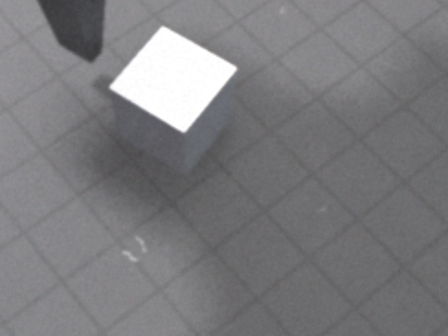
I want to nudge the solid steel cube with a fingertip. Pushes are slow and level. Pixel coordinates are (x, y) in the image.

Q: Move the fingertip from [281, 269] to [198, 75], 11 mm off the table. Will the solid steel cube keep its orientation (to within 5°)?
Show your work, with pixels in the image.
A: In the image, it goes mostly up.
The center of mass is at [174, 102].
The push's line passes right of the center of mass.
Pushing up, right of the center of mass, turns it counterclockwise.
Answer: No.
